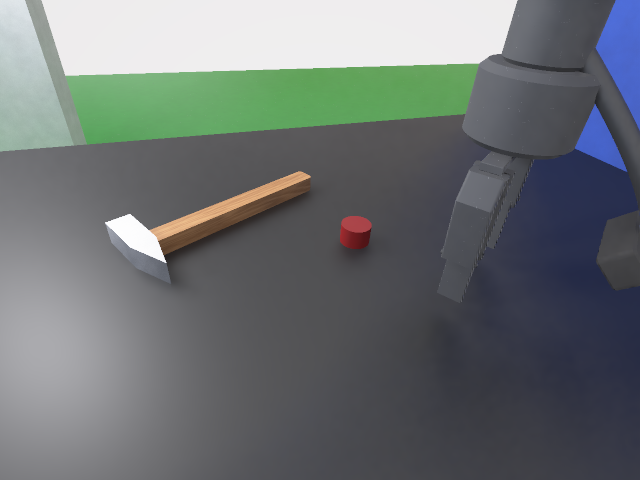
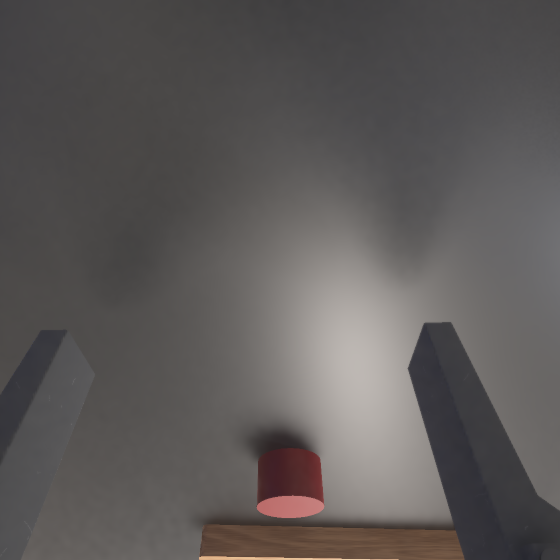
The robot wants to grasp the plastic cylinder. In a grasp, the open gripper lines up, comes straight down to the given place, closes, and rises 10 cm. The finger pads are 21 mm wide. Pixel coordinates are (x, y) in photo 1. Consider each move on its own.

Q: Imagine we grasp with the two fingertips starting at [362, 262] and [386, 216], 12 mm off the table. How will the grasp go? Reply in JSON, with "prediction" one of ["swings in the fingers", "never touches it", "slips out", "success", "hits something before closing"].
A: {"prediction": "slips out"}

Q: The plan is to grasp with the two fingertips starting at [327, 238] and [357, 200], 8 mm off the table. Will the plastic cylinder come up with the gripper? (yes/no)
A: no

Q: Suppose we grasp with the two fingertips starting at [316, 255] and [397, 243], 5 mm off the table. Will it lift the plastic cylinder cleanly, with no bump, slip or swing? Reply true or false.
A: false

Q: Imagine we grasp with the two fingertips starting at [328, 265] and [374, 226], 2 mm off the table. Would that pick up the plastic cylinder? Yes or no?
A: Yes

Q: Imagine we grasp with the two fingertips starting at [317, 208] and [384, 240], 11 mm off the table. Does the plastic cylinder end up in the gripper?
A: Yes.

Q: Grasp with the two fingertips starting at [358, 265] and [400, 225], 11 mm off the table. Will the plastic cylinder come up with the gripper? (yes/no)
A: no
